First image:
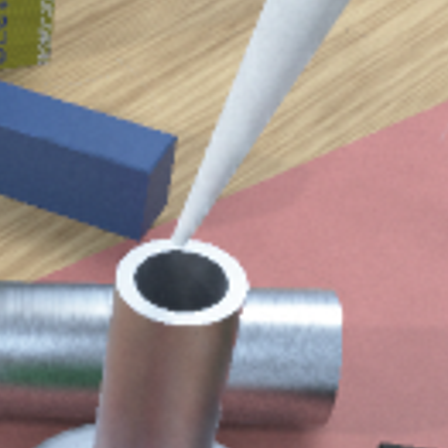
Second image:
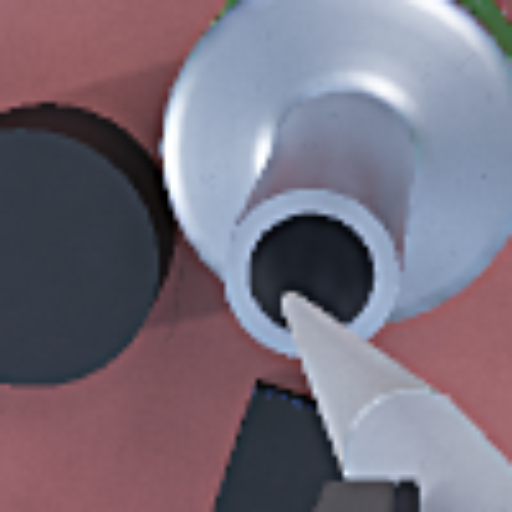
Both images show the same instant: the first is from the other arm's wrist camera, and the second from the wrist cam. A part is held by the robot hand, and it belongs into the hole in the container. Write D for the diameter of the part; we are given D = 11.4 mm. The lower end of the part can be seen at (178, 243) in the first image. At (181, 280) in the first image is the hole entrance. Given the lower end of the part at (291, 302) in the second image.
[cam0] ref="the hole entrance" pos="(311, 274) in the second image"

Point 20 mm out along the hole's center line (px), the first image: (199, 173)
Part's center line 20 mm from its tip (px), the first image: (237, 130)
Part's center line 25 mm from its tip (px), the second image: (342, 367)
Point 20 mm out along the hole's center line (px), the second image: (294, 334)
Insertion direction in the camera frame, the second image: [-0.08, -0.44, 0.90]
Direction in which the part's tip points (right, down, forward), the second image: [-0.37, -0.37, 0.85]
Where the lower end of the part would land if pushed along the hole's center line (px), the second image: (297, 280)
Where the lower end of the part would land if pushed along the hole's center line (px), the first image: (171, 283)
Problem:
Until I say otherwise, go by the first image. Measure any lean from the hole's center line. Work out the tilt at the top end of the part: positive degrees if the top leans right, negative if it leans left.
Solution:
+16°
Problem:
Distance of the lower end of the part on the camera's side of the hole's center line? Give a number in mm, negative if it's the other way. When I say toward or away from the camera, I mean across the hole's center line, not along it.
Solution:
1
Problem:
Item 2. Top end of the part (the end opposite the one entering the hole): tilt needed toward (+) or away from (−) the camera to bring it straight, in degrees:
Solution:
6°
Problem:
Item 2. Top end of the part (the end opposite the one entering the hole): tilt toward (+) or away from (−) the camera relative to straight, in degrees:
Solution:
-6°
